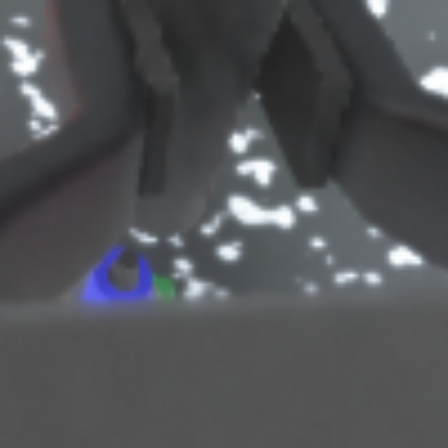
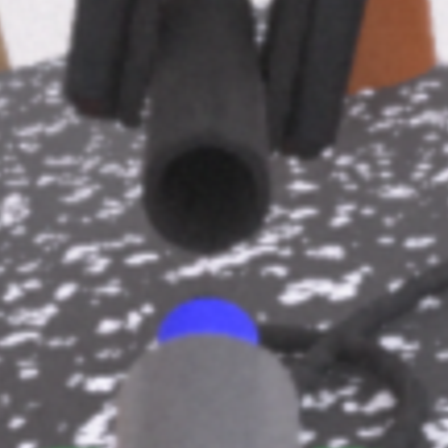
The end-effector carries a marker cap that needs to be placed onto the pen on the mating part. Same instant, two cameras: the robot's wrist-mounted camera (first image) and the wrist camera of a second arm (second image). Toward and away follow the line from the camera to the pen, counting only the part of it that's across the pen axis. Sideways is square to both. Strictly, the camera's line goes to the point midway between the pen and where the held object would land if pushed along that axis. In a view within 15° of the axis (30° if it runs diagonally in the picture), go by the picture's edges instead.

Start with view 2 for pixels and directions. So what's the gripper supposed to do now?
It's lined up and straight, so slide it straight on.
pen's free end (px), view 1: x=129, y=258
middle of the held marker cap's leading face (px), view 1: x=153, y=190
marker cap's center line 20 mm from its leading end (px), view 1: x=185, y=89
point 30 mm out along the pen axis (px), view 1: x=171, y=138
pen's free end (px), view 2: x=207, y=305
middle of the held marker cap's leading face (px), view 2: x=206, y=195
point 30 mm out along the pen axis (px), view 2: x=207, y=137
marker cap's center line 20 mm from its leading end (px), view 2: x=205, y=105
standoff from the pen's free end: 18 mm
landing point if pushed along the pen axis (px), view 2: x=206, y=305
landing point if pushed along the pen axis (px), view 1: x=129, y=258
